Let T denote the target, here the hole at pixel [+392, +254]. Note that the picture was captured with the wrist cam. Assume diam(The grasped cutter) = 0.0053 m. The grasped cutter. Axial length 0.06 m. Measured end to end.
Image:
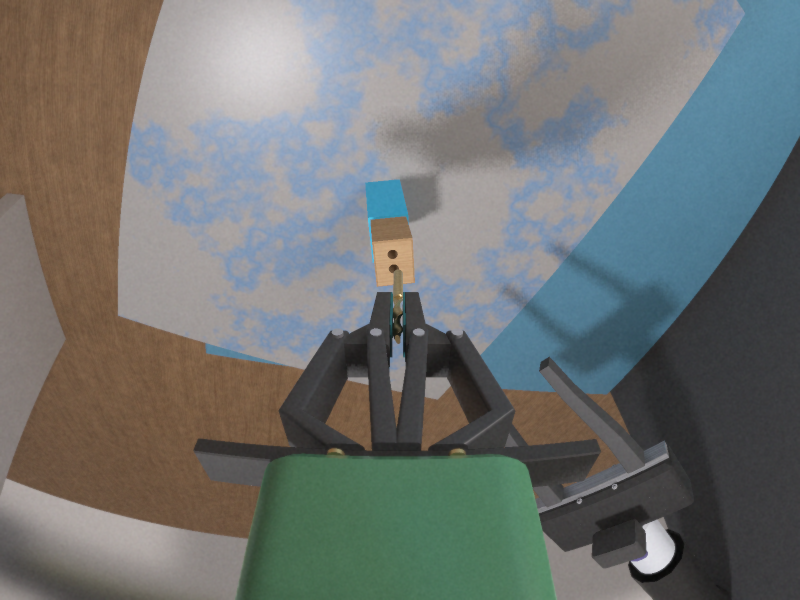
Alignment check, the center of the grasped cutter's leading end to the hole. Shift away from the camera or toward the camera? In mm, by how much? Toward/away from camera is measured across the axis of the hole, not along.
7 mm away
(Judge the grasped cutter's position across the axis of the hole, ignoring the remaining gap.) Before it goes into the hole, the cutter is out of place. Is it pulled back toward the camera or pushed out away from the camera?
Pulled back
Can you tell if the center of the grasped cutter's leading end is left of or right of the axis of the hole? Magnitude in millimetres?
1 mm right
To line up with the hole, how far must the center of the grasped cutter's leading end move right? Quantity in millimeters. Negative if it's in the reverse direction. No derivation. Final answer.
-1
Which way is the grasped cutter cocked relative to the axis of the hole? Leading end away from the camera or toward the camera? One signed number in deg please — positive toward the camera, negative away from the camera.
-1
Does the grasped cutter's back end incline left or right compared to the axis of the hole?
Left
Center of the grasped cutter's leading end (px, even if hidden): (398, 273)
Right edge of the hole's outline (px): (397, 253)
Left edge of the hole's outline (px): (387, 255)
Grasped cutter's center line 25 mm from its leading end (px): (398, 296)
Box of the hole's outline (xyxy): [387, 249, 397, 259]
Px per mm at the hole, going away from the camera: 1.4
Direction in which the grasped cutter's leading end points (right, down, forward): [0.00, -0.54, 0.84]
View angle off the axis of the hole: 27°
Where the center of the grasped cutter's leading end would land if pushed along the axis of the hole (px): (392, 244)
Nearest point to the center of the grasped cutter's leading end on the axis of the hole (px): (397, 284)
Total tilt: 5°
